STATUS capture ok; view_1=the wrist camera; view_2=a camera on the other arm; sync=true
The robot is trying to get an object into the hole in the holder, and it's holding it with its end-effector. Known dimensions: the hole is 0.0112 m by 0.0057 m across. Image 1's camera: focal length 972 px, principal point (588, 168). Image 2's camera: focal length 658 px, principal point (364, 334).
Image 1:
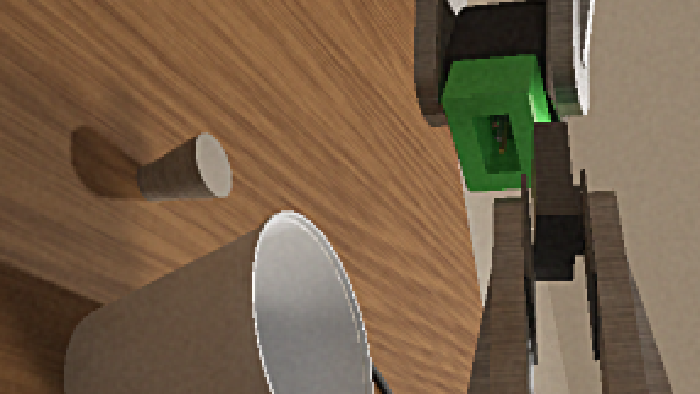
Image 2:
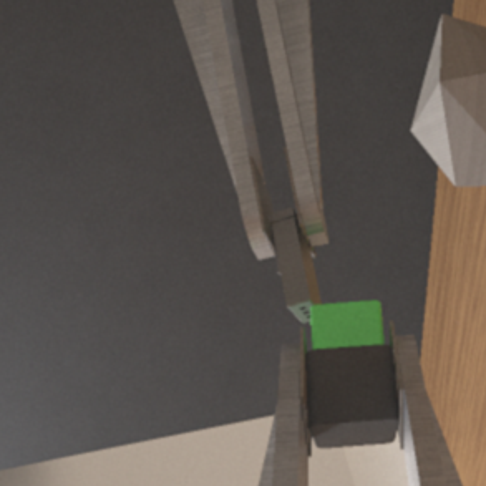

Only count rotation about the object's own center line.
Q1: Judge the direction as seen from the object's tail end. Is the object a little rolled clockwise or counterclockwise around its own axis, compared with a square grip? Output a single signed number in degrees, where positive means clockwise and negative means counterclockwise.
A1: 5.7
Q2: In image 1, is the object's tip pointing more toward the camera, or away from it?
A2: away
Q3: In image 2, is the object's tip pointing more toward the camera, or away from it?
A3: toward
